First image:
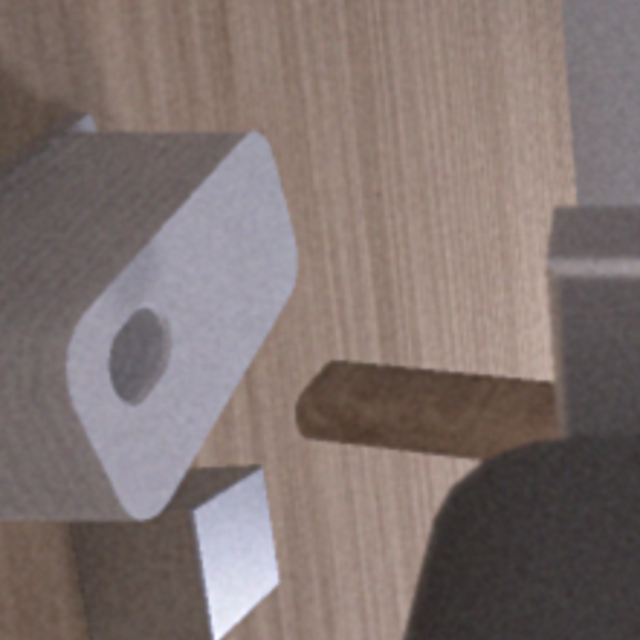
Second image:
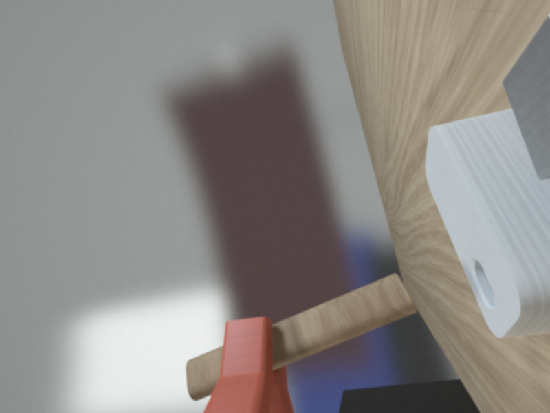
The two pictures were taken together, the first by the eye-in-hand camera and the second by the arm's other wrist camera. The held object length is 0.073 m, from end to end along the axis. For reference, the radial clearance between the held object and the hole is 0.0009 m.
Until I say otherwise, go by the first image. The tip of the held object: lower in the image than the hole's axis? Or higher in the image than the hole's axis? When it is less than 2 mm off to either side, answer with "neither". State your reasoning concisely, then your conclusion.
Tip at (320, 398), hole at (142, 353)
Gap along the axis ≈ 22.9 mm
Pushed straight in, it lands at (150, 398)
Its miss has a component of 45.7 px toward the bottom of the picture
Scale that way ≈ 7.46 px/mm
Offset = 45.7 / 7.46 = 6.1 mm
Final answer: lower
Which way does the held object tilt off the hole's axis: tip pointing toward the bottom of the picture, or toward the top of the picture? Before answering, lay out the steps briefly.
Tip at (320, 398)
30 mm back along its center line: (529, 422)
If it were straight, that would be at (543, 398)
The difference has a component of 21.2 px toward the bottom of the picture
At about 7.63 px/mm, that's 21.2 / 7.63 = 2.8 mm
Its tail end leans asin(2.8 / 30) = 5° that way, so its tip points toward the top of the picture
Final answer: up
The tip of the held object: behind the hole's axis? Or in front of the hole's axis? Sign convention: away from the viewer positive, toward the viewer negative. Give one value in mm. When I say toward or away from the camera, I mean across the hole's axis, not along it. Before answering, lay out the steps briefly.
The first image: tip at (320, 398), hole at (142, 353)
The second image: tip at (406, 291), hole at (482, 283)
Let g be the gap along the axis, d the offset away from the first image's camera, and s the offset downward in the first image
s ≈ 6.1 mm
In the first image it looks 21.0 mm out along the axis: 0.87 g + 0.49 d - 0.01 s = 21.0
In the second image it looks -0.4 mm across the axis (down is positive): -0.96 d + 0.29 s = -0.4
Solving: g = 22.9 mm, d = 2.3 mm
Final answer: 2.3
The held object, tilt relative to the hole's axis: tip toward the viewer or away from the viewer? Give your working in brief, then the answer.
If it were straight, the held object would be seen about 70° from end-on
It's seen about 57° from end-on
Its tail end leans 70 - 57 = 13° toward the viewer, so its tip points away from the viewer
Final answer: away
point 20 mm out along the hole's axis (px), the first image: (293, 353)
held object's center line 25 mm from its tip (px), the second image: (329, 323)
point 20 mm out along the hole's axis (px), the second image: (413, 292)
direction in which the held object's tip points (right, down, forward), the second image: [0.90, -0.41, -0.10]
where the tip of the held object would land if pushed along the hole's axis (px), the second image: (489, 280)
